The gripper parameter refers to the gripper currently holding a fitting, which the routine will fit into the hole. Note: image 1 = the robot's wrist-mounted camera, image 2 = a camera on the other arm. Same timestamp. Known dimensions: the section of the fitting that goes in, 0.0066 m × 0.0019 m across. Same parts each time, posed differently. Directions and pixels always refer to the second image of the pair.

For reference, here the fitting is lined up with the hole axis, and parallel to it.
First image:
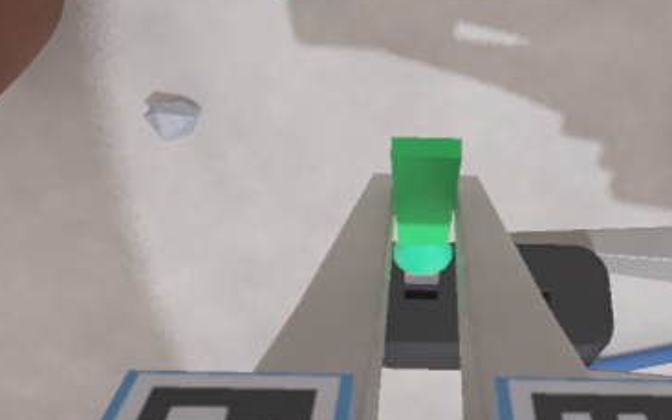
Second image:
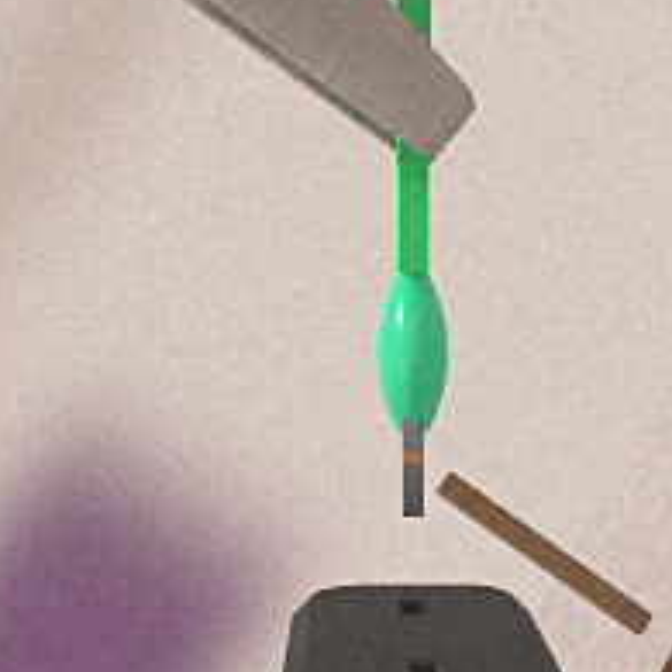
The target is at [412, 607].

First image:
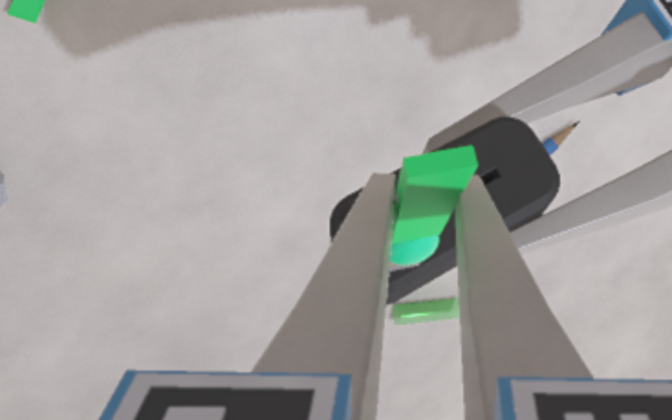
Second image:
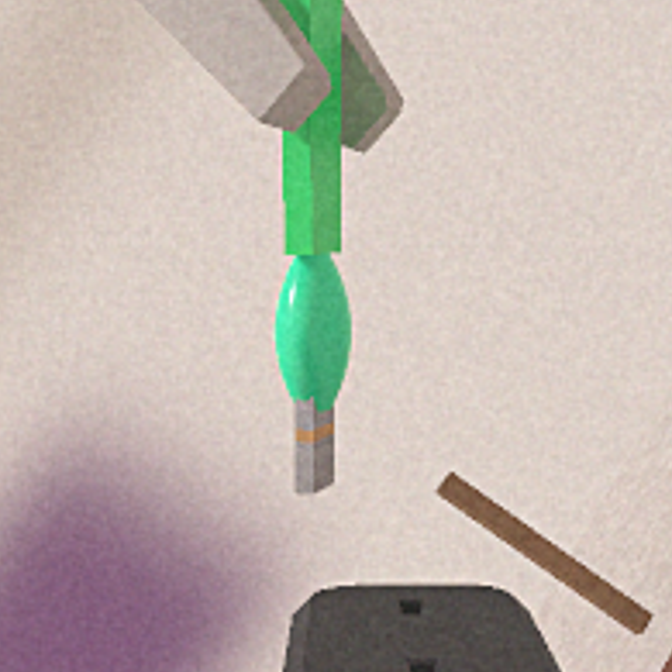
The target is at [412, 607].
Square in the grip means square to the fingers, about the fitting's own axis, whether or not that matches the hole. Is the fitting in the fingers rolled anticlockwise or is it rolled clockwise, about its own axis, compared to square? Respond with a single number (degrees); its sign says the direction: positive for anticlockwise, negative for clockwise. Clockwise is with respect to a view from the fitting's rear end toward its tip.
14.3
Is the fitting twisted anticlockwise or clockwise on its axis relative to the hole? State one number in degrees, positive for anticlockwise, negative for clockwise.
-17.4
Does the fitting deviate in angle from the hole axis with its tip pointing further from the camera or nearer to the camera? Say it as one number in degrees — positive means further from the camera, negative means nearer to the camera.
2.5
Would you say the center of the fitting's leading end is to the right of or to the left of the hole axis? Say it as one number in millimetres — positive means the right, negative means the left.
-10
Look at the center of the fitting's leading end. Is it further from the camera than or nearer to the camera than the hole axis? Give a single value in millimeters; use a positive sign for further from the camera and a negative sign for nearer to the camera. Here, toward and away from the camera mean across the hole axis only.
4

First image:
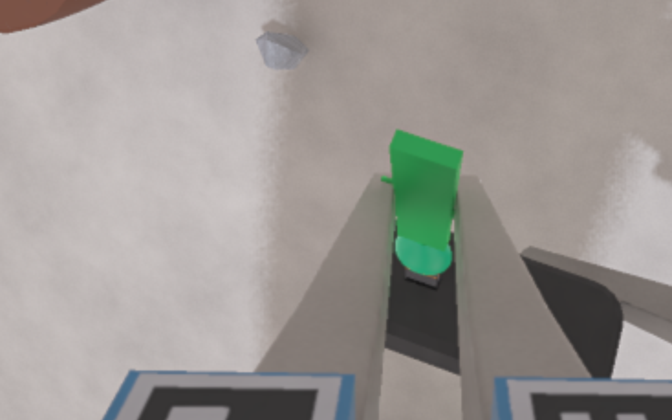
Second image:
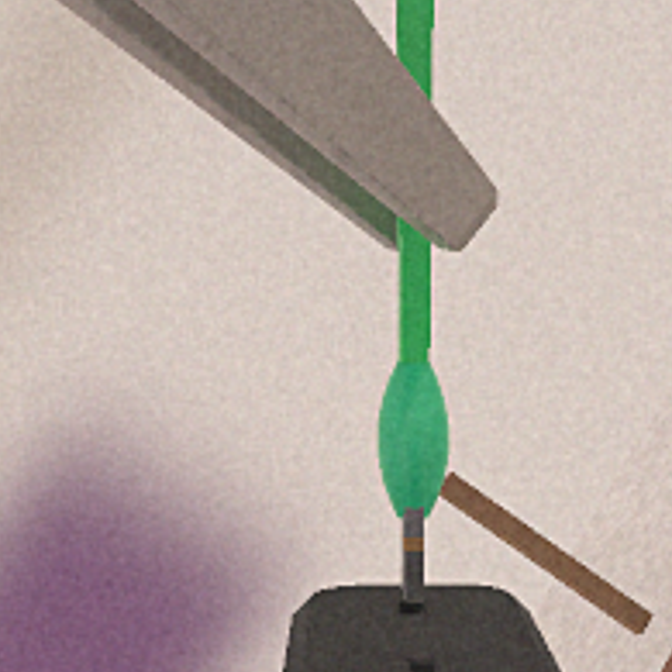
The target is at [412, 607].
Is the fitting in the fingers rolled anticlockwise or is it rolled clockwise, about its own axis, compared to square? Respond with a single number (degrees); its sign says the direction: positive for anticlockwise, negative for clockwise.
-18.6
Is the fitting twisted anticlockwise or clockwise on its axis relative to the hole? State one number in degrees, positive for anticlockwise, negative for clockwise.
0.0
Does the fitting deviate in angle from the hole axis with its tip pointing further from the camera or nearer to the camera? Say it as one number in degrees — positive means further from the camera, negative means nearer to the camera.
0.0
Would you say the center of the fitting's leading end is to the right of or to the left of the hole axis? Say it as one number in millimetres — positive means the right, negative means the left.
0
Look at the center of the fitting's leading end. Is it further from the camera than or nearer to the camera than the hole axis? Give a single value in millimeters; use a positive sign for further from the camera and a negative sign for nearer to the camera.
0

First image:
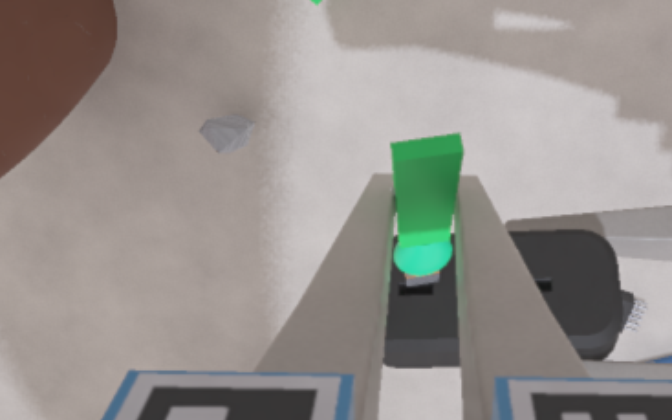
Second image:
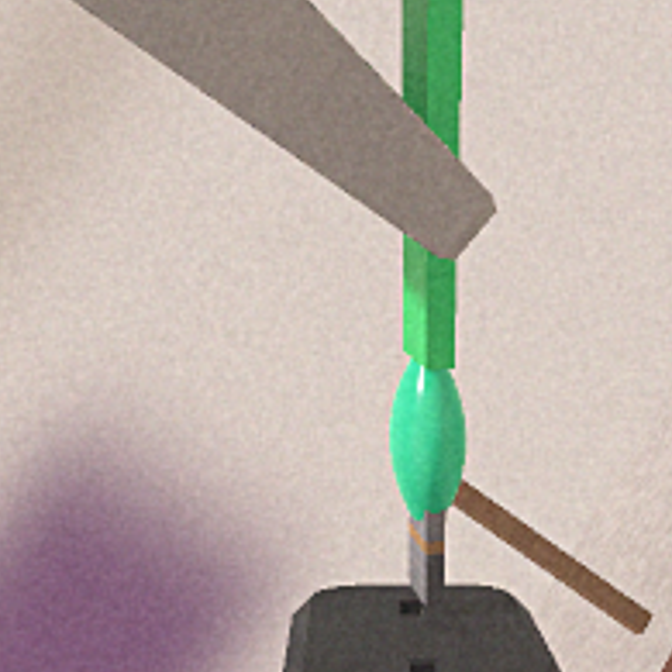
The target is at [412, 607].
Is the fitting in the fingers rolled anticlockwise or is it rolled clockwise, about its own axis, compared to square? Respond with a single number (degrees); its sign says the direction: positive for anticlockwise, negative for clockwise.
11.1
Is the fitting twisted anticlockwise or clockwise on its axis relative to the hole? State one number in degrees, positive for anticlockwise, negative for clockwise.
11.1
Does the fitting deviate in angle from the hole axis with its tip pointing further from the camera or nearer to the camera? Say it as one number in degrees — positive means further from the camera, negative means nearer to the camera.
8.8
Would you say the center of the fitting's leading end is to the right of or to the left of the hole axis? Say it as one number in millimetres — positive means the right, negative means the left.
1
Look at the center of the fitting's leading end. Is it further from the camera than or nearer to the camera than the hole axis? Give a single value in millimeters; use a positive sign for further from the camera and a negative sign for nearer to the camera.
-1

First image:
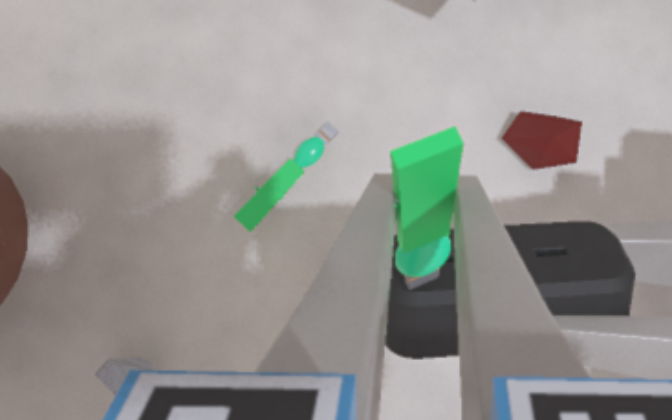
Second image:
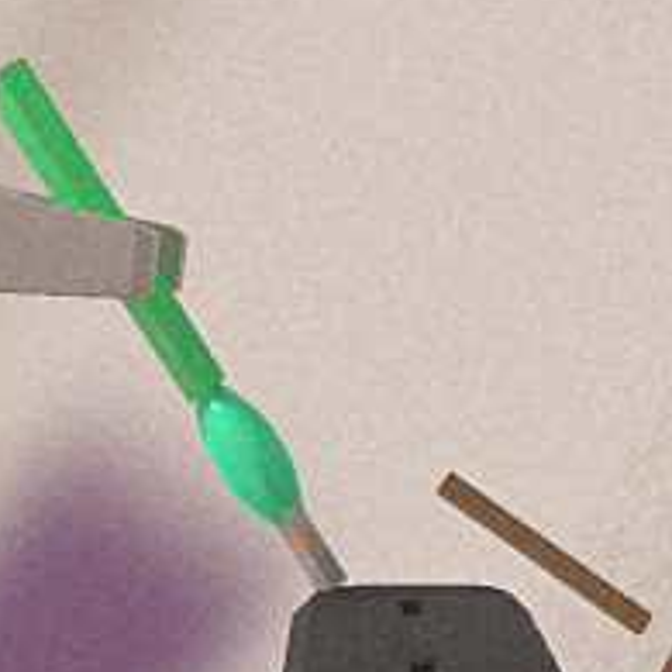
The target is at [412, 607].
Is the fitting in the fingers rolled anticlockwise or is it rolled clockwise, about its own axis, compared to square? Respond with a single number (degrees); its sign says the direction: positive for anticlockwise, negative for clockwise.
25.1
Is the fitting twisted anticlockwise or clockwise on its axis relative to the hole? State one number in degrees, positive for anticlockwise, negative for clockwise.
18.3
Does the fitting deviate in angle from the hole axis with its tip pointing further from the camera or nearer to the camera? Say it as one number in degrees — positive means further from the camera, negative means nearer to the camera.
-2.7
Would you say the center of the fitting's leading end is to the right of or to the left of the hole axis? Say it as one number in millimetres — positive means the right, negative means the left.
-8
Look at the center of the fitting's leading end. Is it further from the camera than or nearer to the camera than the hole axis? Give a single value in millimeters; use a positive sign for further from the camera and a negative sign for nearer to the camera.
5
